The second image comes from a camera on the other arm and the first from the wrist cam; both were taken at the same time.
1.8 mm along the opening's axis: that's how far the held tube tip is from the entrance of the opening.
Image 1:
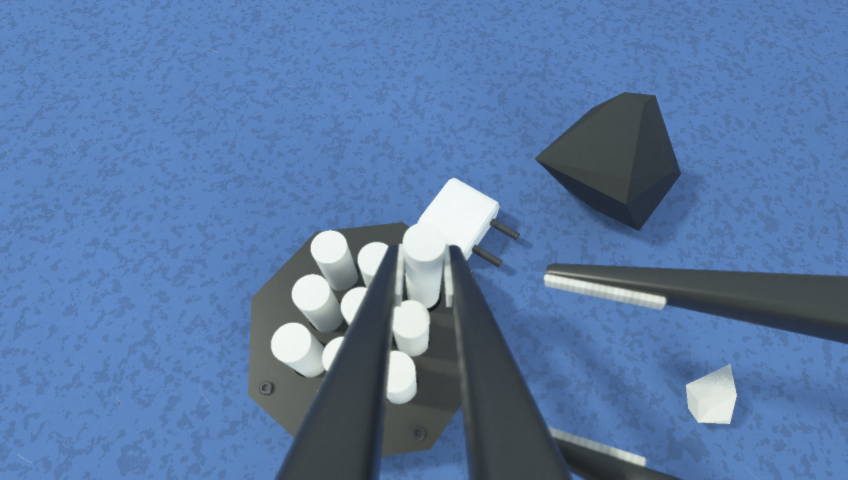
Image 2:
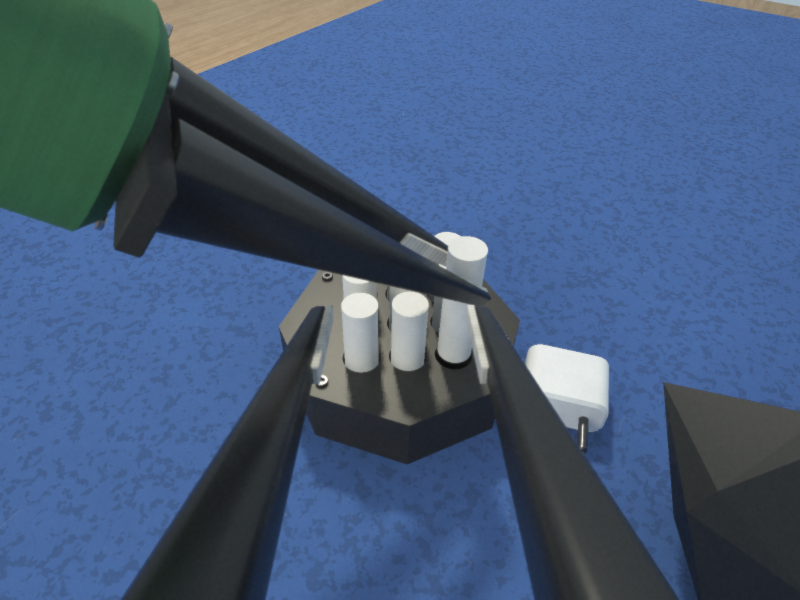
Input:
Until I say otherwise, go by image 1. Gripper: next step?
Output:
It's lined up and straight, so push it straight in.
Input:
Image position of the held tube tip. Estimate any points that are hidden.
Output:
(423, 293)
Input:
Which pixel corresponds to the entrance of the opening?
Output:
(423, 295)
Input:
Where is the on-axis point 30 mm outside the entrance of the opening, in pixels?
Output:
(424, 272)
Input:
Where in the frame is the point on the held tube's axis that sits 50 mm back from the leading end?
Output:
(424, 250)
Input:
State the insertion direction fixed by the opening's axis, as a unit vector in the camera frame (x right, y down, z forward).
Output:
[0.00, 0.42, 0.91]
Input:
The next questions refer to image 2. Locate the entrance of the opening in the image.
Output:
(453, 354)
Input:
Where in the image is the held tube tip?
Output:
(454, 351)
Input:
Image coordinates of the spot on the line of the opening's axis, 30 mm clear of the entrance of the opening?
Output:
(460, 306)
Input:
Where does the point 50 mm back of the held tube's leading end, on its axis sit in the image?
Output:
(465, 264)
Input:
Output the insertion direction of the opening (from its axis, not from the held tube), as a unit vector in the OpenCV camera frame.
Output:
[-0.02, 0.73, 0.68]
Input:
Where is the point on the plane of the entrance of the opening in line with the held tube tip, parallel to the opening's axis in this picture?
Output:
(453, 354)
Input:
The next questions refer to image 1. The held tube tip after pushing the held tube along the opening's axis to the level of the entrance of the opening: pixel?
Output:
(423, 295)
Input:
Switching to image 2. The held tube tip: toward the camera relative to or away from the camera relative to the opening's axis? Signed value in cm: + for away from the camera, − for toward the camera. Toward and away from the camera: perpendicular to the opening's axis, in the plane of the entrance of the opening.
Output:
0.04
